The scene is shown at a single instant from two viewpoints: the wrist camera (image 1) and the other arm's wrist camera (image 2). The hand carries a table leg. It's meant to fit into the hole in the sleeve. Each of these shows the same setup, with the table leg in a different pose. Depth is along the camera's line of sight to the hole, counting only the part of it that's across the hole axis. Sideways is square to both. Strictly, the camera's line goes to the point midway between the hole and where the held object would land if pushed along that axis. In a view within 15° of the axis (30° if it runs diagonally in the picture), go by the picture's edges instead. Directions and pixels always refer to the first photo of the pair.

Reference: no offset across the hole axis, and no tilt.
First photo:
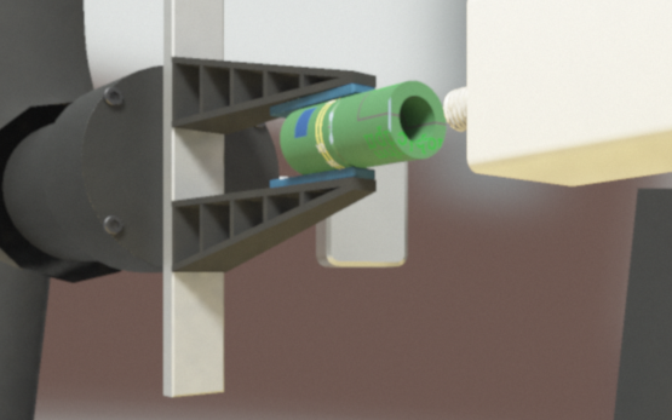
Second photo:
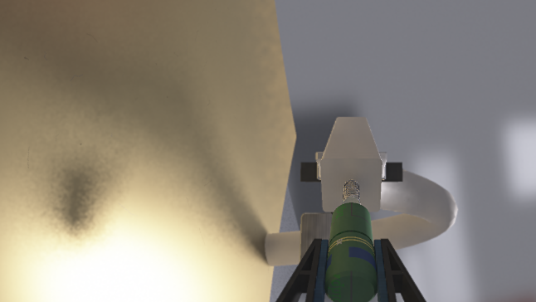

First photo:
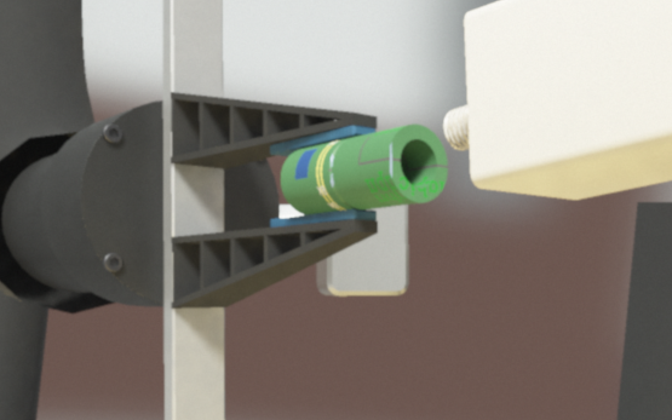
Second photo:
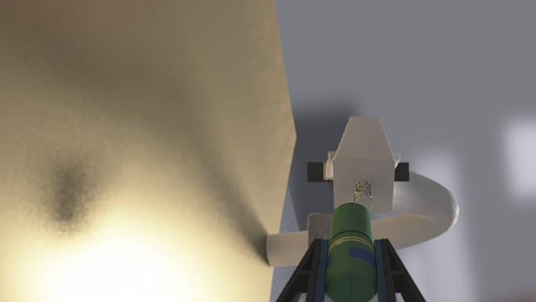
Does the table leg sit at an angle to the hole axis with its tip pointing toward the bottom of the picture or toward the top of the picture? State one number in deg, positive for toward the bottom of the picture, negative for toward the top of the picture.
3

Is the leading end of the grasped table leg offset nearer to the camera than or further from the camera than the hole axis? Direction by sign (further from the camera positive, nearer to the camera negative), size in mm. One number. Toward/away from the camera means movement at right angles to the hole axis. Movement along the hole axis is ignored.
2

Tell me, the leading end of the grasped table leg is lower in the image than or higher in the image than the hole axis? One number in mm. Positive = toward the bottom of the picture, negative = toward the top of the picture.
-5

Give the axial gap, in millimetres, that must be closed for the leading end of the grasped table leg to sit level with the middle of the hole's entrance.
11 mm

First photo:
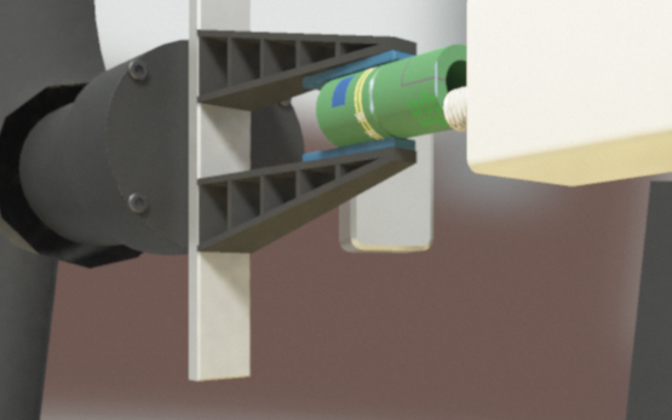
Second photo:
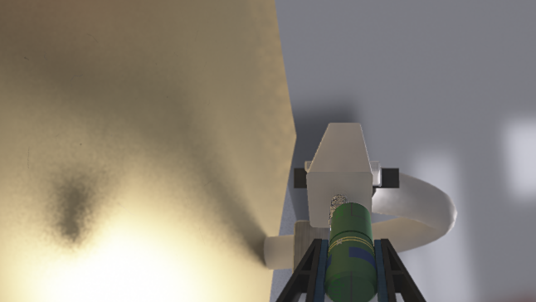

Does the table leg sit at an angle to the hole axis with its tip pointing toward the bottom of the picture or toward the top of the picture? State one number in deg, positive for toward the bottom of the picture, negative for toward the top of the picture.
0

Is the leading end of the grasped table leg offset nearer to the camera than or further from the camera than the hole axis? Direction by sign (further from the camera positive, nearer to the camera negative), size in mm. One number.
-3

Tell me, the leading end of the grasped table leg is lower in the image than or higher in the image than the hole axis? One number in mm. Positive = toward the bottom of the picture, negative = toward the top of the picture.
4

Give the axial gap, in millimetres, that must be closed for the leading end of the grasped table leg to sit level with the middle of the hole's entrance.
0 mm

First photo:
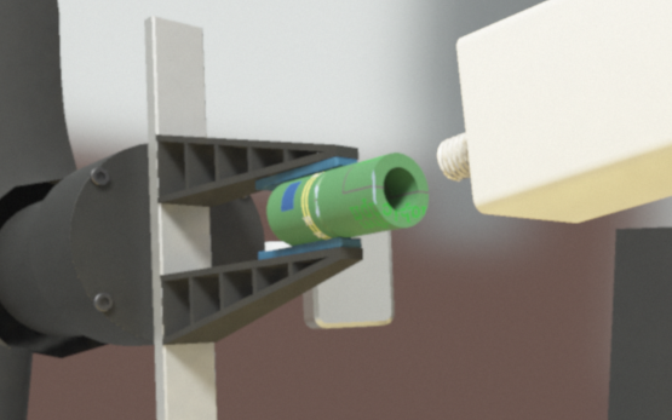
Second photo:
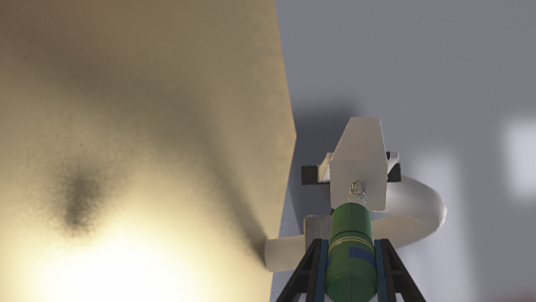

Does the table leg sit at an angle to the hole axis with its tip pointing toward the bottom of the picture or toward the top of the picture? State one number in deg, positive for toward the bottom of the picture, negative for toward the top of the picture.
4

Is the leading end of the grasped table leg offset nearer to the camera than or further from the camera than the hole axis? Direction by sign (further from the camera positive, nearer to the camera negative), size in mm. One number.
-3

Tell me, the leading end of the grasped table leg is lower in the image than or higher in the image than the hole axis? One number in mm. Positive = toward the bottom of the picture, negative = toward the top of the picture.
-3

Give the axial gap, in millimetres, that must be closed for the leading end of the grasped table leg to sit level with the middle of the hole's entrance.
19 mm

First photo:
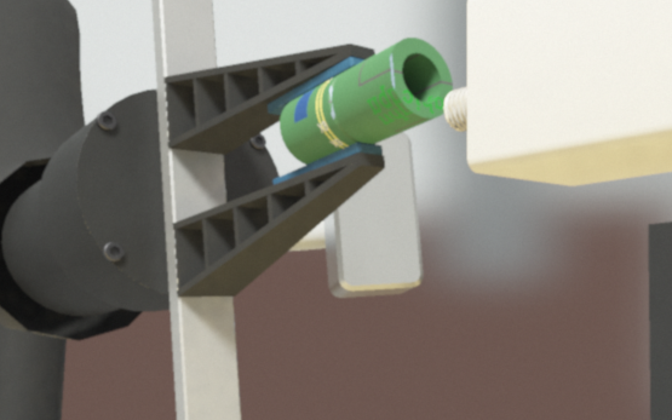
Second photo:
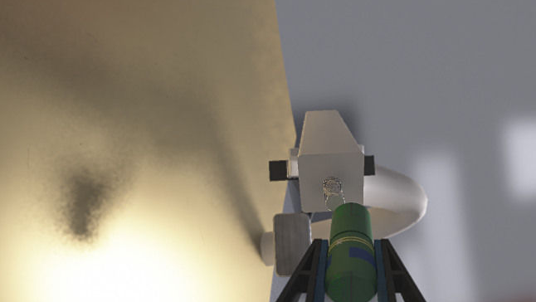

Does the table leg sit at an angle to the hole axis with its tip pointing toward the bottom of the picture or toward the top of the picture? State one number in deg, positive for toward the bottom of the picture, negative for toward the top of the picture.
-7

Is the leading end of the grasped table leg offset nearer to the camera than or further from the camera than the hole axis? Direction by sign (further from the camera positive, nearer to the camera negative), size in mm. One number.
2

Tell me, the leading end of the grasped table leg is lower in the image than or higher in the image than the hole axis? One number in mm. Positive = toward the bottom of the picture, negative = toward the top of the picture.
8

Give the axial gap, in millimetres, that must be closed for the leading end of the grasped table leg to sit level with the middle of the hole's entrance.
3 mm
